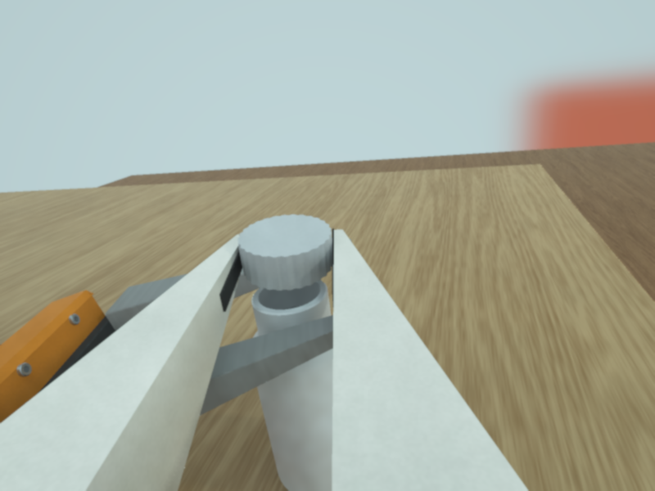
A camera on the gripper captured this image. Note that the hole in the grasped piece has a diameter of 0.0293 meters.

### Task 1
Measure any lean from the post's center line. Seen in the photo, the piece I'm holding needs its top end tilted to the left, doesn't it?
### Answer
Yes
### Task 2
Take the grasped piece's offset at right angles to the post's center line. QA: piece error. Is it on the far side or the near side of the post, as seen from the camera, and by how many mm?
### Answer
Far side, 6 mm
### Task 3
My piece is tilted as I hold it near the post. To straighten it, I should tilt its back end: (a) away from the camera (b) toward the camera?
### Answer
a
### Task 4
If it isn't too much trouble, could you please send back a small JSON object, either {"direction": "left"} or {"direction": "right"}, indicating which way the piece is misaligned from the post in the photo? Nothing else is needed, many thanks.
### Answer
{"direction": "right"}
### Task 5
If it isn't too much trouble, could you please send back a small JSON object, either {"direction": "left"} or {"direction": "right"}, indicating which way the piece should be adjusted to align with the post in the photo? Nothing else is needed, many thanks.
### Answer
{"direction": "left"}
